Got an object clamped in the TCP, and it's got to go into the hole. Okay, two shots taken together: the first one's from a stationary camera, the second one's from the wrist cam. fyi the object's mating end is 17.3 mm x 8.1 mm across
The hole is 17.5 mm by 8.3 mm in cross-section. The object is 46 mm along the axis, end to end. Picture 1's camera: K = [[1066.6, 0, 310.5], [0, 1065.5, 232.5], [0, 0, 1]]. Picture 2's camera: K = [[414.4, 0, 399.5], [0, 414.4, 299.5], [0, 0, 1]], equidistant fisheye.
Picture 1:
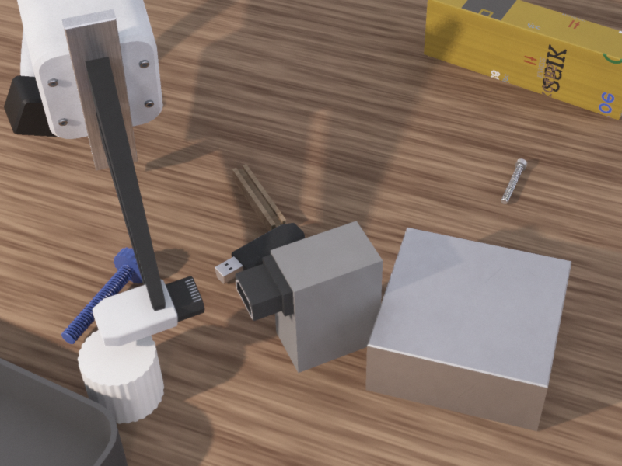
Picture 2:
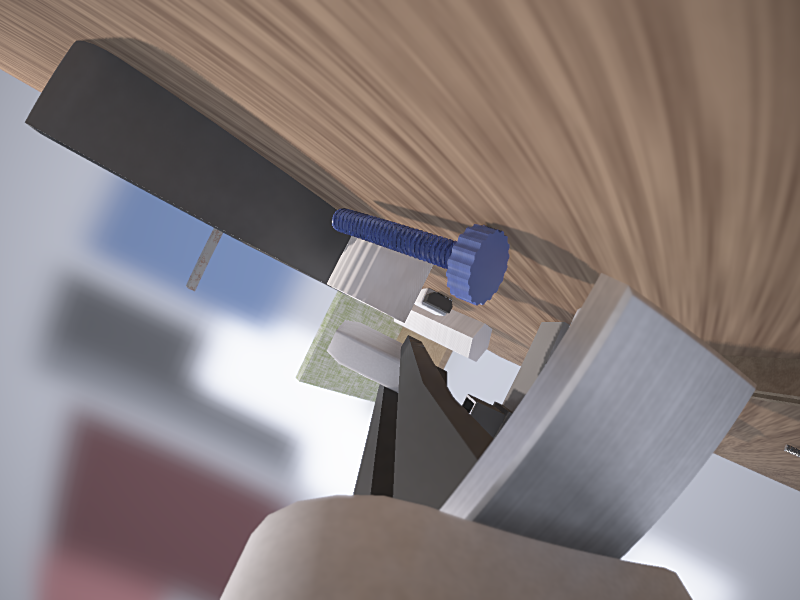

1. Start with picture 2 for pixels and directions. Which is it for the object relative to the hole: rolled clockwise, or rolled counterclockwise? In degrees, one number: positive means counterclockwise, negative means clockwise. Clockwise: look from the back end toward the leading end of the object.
-16

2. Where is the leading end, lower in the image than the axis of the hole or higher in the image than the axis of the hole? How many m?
0.004 m higher

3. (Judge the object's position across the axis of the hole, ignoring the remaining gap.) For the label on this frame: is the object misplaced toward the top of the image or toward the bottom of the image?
Top

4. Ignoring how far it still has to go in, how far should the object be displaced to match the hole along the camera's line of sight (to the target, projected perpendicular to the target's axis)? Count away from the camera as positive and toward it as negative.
+16 mm

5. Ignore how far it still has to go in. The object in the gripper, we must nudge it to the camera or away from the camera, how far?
Away from the camera, 16 mm.
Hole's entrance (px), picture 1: [243, 297]
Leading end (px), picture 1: [197, 292]
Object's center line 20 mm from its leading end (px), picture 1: [155, 307]
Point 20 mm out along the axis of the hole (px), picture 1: [201, 312]
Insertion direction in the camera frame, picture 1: [0.91, -0.31, 0.26]
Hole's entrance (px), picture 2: [466, 408]
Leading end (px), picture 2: [442, 387]
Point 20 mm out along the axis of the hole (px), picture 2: [425, 389]
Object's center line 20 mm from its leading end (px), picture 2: [397, 365]
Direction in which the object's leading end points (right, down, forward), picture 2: [0.89, 0.45, 0.00]
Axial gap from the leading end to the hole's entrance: 0.016 m
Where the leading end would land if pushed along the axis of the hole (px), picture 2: [479, 405]
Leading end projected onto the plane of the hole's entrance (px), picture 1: [232, 280]

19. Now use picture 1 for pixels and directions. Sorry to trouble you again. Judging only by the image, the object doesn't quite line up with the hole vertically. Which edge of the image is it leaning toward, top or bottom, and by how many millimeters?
Top, 9 mm

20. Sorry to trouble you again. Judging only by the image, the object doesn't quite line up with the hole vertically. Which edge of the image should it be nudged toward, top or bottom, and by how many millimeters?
Bottom, 9 mm

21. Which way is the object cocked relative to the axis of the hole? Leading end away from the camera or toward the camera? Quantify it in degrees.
0°

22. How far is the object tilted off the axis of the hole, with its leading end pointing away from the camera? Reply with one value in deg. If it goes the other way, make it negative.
0
